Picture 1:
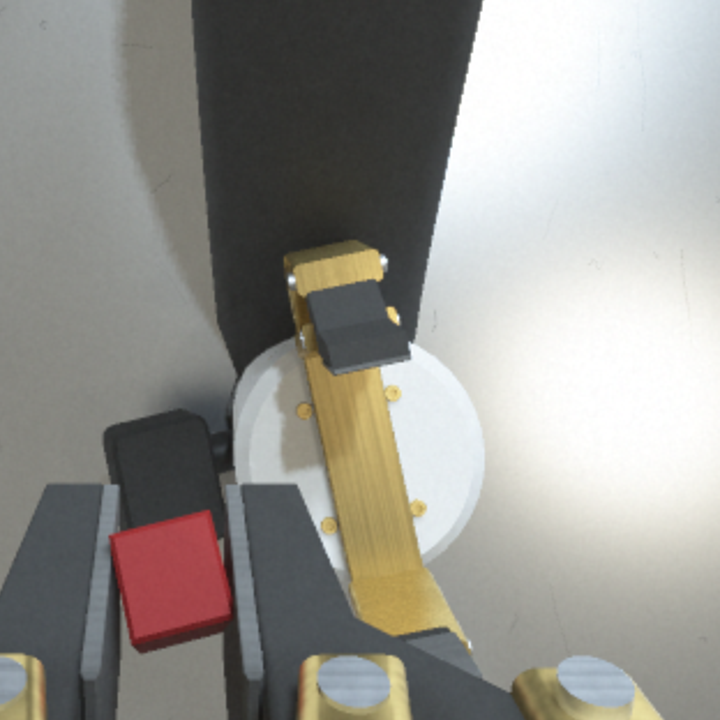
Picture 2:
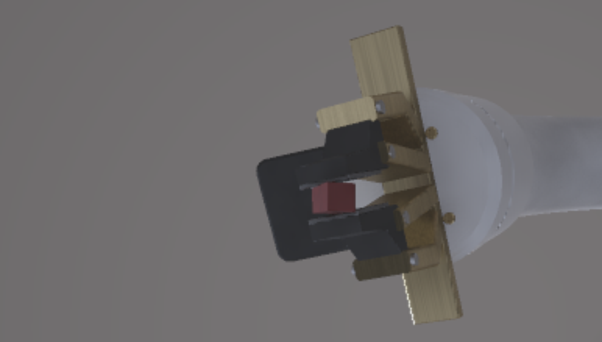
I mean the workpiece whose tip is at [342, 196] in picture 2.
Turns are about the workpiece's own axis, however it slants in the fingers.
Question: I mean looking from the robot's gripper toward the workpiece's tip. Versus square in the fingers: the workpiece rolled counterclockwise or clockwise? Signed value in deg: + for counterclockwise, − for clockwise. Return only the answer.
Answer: +14
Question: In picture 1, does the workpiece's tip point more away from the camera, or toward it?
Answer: away
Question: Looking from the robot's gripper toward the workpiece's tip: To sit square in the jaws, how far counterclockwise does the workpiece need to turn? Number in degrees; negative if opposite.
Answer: -14
